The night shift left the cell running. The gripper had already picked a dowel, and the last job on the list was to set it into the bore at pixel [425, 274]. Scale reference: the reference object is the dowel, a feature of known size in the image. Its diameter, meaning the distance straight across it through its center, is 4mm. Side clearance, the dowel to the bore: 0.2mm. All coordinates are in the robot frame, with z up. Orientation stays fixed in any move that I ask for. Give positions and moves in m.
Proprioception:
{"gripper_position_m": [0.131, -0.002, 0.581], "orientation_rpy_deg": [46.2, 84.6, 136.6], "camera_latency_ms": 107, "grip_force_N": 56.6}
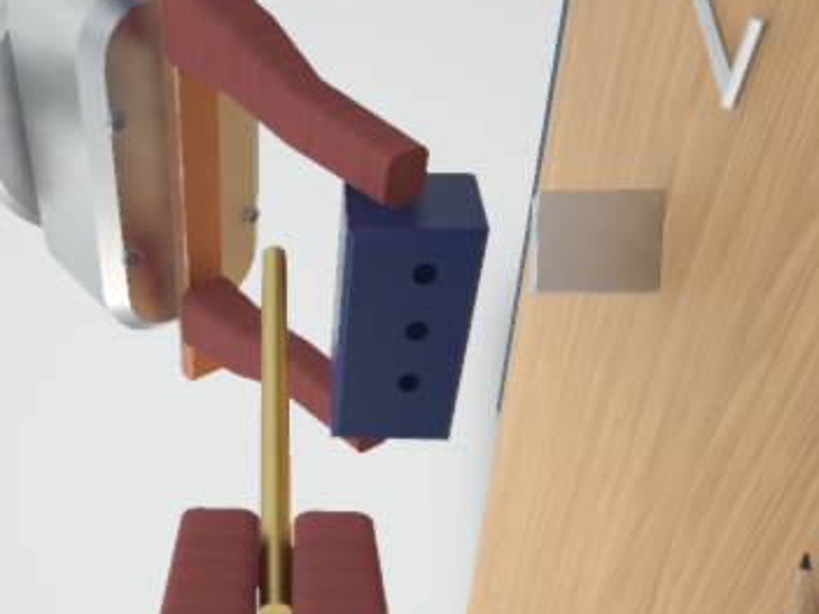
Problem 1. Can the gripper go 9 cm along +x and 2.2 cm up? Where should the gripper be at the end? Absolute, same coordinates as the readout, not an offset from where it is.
[0.221, -0.002, 0.603]

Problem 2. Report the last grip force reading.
56.6 N
